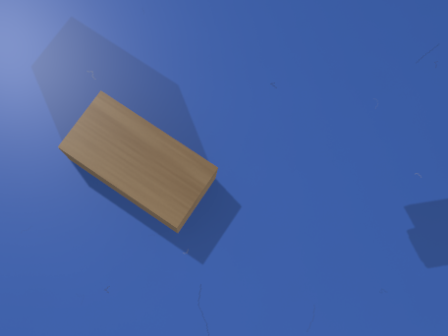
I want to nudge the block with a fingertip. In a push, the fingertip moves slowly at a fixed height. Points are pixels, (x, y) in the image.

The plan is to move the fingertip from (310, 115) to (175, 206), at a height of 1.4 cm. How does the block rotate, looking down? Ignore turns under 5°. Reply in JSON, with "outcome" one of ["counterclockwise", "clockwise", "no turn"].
{"outcome": "clockwise"}
